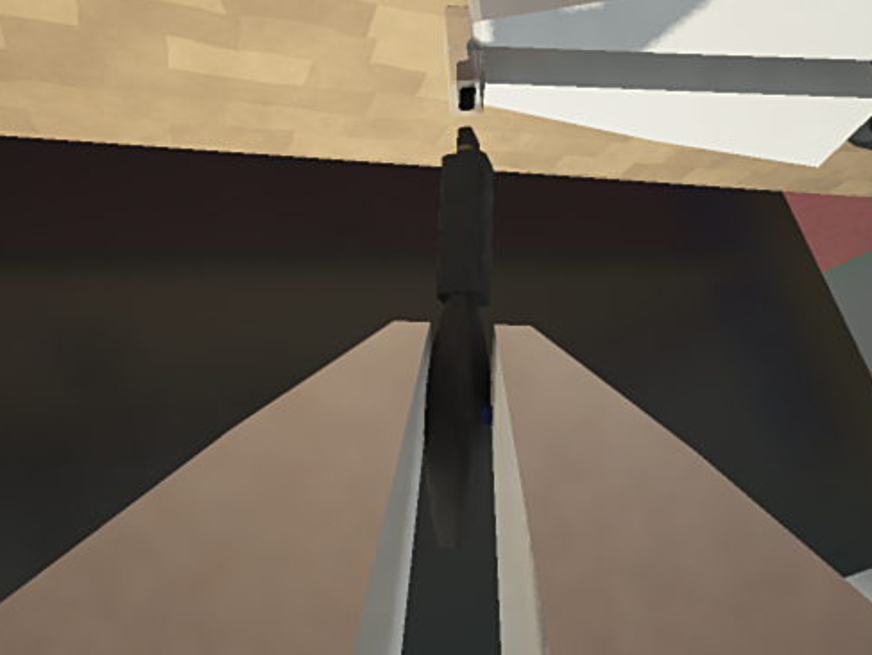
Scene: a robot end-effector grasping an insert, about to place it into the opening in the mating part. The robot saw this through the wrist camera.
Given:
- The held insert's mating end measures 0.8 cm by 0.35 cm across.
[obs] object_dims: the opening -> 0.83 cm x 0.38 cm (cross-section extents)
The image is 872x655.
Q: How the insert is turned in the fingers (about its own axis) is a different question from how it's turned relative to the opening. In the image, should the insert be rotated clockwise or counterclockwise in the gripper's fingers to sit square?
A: clockwise
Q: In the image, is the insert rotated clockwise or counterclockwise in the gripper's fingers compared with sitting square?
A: counterclockwise
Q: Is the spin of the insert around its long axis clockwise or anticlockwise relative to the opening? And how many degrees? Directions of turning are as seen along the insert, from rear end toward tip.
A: 19 degrees anticlockwise
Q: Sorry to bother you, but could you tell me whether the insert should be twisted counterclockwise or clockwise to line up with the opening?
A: Clockwise
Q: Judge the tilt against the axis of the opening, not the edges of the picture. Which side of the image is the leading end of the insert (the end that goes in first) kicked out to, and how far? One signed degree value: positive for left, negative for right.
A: -7°
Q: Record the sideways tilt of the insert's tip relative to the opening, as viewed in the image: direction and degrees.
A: Right, 7°
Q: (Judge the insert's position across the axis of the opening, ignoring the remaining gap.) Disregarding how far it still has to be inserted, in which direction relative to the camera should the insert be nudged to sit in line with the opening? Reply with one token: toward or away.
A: toward
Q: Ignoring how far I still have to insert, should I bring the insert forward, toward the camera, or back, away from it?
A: I should bring it forward.
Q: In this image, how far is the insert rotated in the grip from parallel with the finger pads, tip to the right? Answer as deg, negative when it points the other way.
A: 0
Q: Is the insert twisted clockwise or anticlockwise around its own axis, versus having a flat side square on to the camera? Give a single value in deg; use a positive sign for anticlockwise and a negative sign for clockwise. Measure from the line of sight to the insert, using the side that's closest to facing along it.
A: 18
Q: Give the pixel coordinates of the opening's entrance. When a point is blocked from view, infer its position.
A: (467, 98)
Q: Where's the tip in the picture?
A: (468, 136)
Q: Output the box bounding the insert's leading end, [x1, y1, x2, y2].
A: [457, 125, 479, 146]
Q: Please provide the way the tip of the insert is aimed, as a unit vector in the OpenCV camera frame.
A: [0.05, -0.93, 0.36]
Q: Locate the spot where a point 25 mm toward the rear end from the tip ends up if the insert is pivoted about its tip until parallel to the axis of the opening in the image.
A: (478, 233)
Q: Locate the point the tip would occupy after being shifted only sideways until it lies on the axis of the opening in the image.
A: (470, 132)
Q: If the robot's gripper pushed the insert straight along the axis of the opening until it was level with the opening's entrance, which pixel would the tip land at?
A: (465, 102)
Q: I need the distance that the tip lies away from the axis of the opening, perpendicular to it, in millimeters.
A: 1.4
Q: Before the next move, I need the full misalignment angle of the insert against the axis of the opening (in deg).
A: 7
